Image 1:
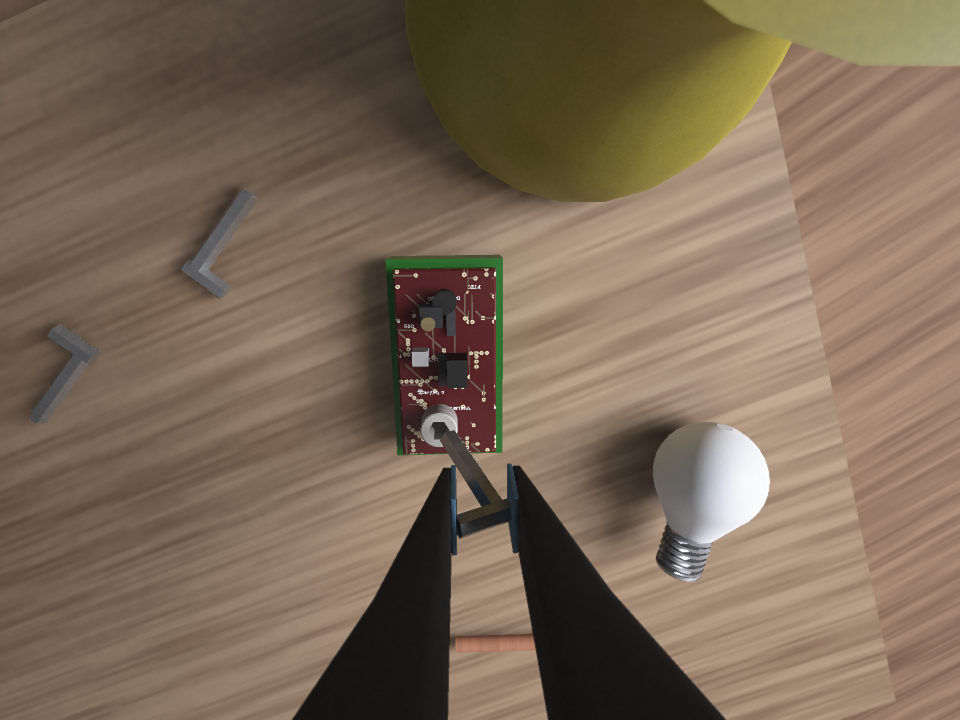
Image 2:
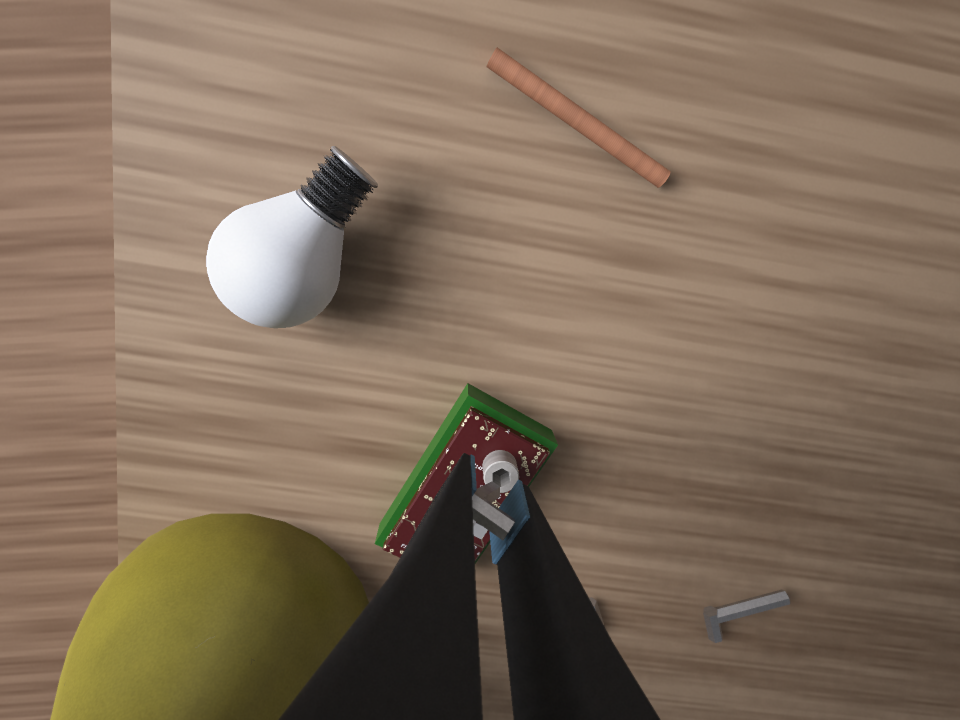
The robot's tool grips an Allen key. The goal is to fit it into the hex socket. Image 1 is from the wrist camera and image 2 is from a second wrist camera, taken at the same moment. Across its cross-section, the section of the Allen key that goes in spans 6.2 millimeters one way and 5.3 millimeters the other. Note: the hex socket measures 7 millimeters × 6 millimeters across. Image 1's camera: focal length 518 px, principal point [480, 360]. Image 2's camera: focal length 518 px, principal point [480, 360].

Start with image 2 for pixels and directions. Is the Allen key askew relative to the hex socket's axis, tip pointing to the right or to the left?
Right
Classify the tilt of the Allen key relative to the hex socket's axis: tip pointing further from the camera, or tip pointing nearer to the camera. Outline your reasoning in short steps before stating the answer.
Tip at [491, 491]
30 mm back along its center line: [473, 502]
If it were straight, that would be at [498, 551]
The difference has a component of 44.5 px nearer to the camera
At about 3.36 px/mm, that's 44.5 / 3.36 = 13.2 mm
Its tail end leans asin(13.2 / 30) = 26° that way, so its tip points further from the camera
Answer: Further
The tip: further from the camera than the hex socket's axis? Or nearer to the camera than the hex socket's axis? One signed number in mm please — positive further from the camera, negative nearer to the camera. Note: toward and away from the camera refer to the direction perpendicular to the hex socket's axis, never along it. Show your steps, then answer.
Image 2: tip at [491, 491], hex socket at [501, 477]
Image 1: tip at [448, 437], hex socket at [438, 430]
Let g be the gap along the axis, d the offset away from image 2's camera, and s the offset to the right in image 2
s ≈ -3.7 mm
In image 2 it looks 3.6 mm out along the axis: 0.49 g + 0.87 d + 0.02 s = 3.6
In image 1 it looks 1.8 mm out along the axis: 0.41 g - 0.64 d + 0.65 s = 1.8
Solving: g = 9.0 mm, d = -0.8 mm
Answer: -0.8
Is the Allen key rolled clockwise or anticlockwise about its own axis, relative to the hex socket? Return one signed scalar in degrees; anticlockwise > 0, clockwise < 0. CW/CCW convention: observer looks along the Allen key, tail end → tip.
0
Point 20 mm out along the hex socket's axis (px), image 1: [436, 459]
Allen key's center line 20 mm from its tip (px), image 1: [477, 480]
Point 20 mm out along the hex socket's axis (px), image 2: [506, 511]
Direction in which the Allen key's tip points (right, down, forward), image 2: [0.18, 0.15, 0.97]
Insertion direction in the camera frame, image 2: [-0.04, -0.28, 0.96]
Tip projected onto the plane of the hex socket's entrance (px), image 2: [490, 477]
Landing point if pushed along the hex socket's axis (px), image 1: [449, 425]
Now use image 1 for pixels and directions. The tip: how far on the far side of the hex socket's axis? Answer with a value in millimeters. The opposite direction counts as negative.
-2.0
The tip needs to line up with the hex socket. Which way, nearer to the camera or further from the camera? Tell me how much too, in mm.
2.0 mm further
